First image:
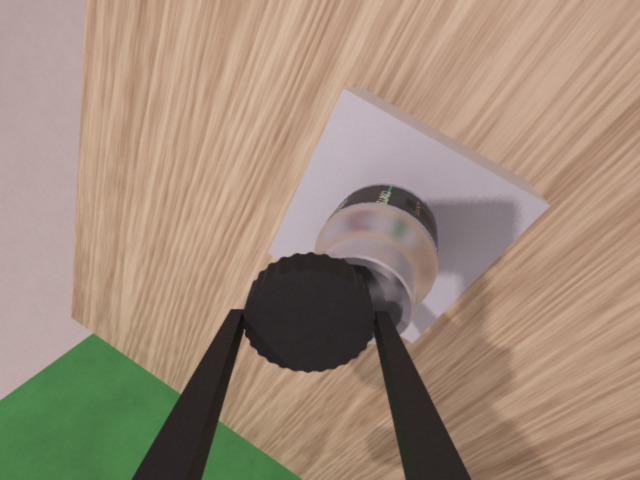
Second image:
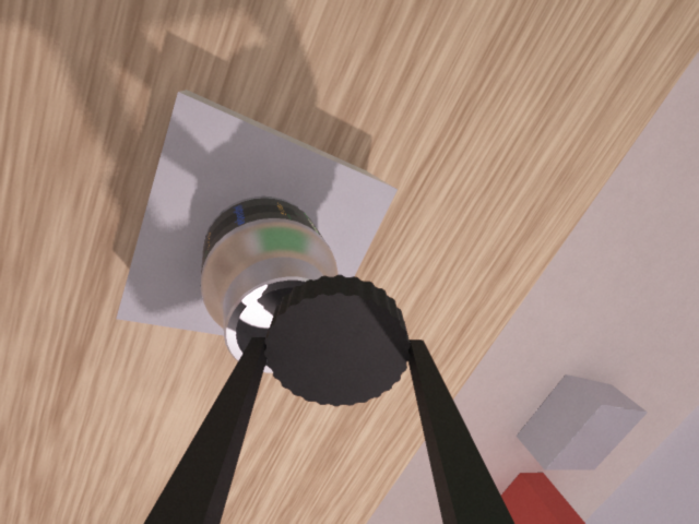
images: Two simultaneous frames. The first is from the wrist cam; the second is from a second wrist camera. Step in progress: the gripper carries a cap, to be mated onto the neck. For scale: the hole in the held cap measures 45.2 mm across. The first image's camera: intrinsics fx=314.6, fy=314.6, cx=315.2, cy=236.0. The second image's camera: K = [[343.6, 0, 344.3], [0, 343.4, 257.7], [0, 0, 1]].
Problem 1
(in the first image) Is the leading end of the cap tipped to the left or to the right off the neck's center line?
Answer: Left
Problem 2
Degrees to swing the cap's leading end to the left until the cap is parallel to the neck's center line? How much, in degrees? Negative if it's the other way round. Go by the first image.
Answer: -18
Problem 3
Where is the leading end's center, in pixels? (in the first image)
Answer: (309, 305)
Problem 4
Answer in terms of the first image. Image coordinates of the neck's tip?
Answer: (357, 303)
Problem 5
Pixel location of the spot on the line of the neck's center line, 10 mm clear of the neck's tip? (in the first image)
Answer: (352, 318)
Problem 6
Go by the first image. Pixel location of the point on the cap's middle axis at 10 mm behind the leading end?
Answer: (309, 322)
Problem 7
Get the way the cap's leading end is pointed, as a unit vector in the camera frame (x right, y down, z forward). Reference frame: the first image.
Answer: [0.01, -0.45, 0.90]
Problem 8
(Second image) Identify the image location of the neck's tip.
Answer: (286, 329)
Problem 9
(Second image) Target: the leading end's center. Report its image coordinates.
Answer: (338, 333)
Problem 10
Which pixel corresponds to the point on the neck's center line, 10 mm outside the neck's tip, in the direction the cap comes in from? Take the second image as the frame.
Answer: (290, 346)
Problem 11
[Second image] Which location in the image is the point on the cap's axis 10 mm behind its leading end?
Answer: (337, 351)
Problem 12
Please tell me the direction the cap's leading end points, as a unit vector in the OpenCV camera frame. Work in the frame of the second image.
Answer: [0.01, -0.45, 0.90]
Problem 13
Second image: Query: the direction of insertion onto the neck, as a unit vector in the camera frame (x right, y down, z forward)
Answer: [-0.31, -0.43, 0.84]
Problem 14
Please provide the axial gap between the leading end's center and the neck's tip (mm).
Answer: 8.2 mm
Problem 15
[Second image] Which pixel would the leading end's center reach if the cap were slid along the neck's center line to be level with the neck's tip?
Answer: (332, 320)
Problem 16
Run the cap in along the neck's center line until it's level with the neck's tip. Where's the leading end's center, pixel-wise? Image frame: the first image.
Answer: (316, 294)
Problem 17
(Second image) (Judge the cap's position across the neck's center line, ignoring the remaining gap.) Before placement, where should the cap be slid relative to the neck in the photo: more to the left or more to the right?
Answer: It should be slid more to the left.
